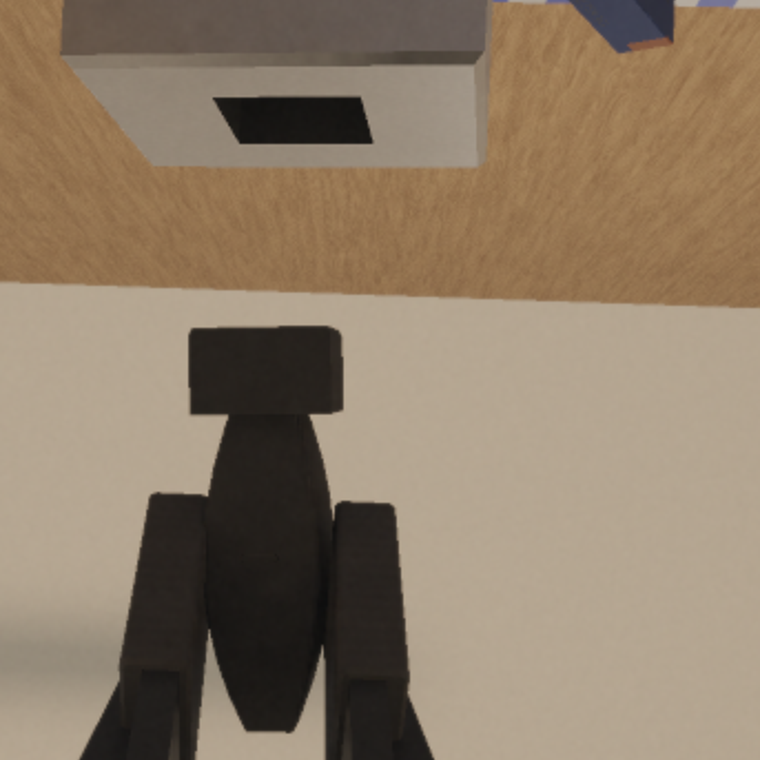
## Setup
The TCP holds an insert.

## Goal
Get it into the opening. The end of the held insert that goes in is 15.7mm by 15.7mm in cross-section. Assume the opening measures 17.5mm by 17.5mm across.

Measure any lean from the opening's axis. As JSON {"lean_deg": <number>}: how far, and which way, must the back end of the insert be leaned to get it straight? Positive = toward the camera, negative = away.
{"lean_deg": 8}

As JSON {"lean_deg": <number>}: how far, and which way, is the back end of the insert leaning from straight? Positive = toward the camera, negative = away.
{"lean_deg": -8}

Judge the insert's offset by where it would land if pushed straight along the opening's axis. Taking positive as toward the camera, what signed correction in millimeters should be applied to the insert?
-9 mm

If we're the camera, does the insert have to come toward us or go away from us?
away from us

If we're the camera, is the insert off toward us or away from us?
toward us

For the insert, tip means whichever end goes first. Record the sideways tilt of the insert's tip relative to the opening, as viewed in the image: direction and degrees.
Left, 3°

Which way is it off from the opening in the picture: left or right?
Left

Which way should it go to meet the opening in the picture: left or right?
Right

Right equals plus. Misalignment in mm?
-2 mm
